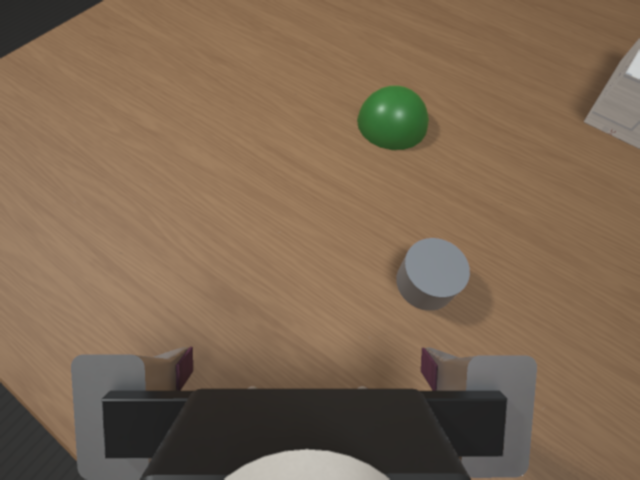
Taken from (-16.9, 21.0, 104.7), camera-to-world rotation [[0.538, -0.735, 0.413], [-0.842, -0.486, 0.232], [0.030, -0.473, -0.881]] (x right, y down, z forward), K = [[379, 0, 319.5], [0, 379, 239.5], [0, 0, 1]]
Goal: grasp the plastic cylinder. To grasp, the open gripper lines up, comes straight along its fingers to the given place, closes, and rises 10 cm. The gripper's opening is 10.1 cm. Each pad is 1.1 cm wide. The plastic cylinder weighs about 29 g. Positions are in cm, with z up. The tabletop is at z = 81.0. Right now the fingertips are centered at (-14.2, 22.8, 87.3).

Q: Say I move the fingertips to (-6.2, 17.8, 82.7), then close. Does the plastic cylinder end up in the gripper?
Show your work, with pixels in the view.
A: Open fingertips: (365, 305) and (529, 306)
Their height above the table: 1.7 cm
Way in: clear.
The fingers overlap it by 0.4 cm from their tips.
They only catch its edge, so the first finger pushes it aside.
Answer: No.
